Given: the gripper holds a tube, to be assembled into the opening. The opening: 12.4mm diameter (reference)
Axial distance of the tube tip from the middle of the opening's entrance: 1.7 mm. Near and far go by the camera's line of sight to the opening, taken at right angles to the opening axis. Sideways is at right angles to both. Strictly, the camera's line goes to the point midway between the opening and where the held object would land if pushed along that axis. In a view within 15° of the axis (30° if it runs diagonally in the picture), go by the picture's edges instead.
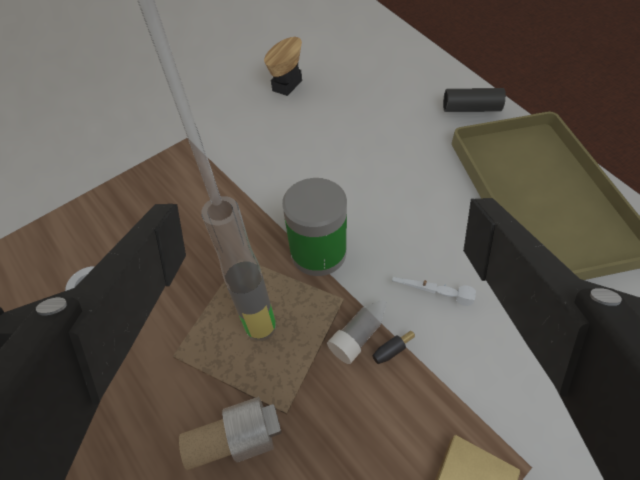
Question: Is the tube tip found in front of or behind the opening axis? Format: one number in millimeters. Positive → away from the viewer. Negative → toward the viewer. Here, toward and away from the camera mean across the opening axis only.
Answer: 5

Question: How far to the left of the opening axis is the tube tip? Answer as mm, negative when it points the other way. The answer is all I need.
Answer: 0

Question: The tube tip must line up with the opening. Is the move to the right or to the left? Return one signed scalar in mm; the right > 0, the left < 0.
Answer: 0

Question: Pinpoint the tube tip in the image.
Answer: (216, 201)

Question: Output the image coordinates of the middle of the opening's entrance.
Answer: (220, 210)

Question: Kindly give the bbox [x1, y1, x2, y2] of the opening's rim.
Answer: [207, 200, 232, 220]

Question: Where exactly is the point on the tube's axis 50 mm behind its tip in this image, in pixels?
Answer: (186, 117)

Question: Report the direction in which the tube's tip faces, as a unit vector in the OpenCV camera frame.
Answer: [0.04, 0.59, 0.81]

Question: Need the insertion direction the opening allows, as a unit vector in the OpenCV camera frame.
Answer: [0.04, 0.58, 0.81]

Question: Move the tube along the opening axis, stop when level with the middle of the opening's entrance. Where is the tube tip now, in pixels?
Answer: (217, 203)

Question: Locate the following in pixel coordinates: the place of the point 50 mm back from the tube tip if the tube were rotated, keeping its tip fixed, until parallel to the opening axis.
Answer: (187, 117)
